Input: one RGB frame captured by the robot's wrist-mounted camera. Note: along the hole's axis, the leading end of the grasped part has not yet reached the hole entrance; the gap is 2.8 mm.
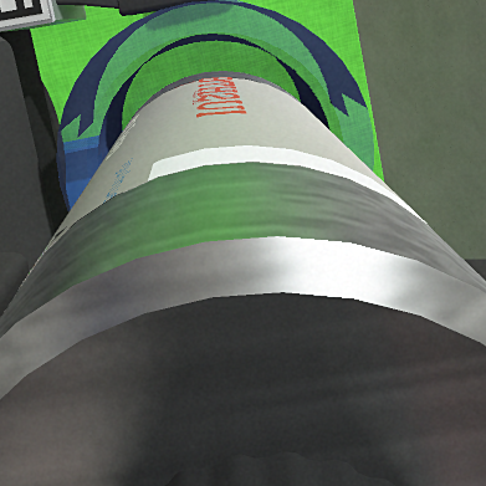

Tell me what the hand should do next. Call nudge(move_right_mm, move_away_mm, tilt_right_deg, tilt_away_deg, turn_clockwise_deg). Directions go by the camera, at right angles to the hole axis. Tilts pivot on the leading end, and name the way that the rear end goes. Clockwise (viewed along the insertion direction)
nudge(-1.1, -2.2, 0, 0, 0)
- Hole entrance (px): (215, 161)
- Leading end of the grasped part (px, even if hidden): (221, 174)
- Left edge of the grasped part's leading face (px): (125, 183)
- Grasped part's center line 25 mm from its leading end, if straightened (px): (228, 232)
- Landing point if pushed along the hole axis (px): (221, 169)
